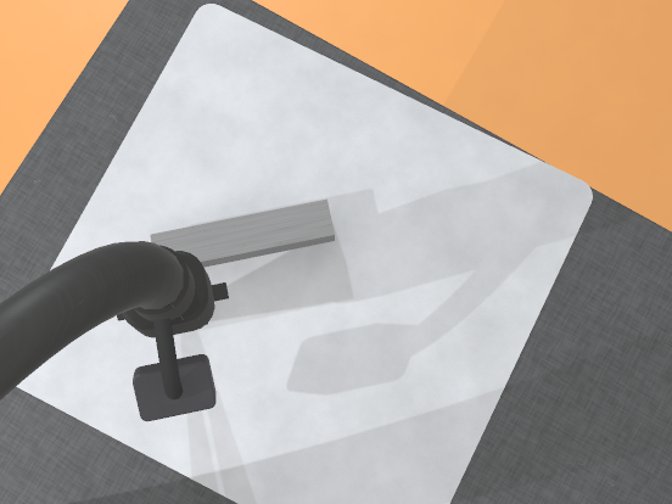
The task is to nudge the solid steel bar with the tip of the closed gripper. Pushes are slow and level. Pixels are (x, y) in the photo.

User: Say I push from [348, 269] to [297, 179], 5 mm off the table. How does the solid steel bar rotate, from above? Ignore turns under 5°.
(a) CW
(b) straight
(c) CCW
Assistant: c
